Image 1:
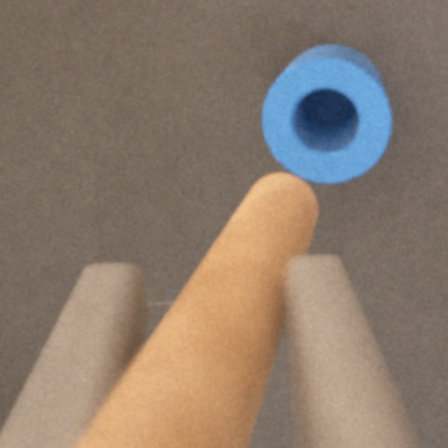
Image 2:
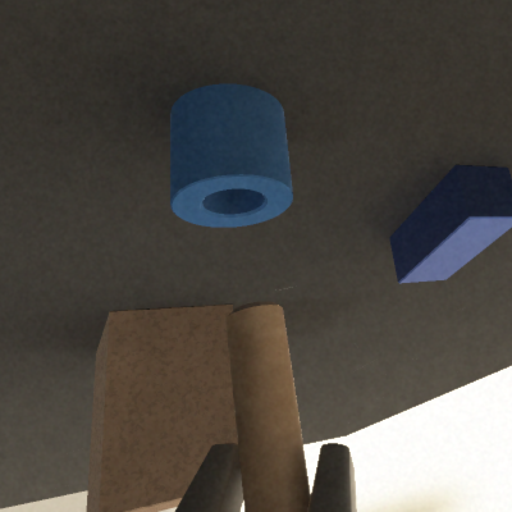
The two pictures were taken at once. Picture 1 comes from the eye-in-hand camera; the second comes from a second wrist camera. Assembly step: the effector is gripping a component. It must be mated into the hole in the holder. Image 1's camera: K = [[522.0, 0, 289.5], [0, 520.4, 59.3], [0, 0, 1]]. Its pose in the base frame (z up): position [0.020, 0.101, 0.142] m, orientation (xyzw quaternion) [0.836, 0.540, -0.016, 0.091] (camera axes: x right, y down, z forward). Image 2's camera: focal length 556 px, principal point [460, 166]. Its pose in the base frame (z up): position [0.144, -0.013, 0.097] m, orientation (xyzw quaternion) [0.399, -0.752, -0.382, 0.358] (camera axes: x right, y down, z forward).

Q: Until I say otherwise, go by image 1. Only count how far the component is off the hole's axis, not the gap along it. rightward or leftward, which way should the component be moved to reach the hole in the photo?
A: rightward
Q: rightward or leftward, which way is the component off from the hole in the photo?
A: leftward
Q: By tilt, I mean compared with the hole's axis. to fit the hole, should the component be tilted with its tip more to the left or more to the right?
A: left
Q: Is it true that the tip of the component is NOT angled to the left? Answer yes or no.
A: yes
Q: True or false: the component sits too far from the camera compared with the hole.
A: True
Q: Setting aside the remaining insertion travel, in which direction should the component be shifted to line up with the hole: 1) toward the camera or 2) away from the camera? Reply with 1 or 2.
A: 1
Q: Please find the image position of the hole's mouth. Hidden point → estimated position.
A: [325, 121]
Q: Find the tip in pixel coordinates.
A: [284, 204]
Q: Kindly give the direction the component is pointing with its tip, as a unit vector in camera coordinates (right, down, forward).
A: [0.18, -0.13, 0.98]
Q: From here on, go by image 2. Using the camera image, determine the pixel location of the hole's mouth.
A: [234, 203]
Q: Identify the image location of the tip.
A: [253, 308]
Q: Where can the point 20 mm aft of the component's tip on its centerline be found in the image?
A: [265, 402]
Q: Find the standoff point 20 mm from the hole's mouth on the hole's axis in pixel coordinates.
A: [238, 277]
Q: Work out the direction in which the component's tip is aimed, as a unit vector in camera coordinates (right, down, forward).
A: [-0.29, -0.85, 0.44]
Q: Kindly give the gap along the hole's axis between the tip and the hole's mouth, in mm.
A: 31
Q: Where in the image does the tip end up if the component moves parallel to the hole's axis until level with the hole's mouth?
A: [245, 188]
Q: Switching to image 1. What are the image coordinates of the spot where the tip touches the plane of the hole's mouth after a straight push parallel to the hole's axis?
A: [302, 149]
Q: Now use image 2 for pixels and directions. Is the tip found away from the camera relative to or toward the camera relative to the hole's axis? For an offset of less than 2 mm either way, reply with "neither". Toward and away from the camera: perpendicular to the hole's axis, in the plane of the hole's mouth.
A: toward
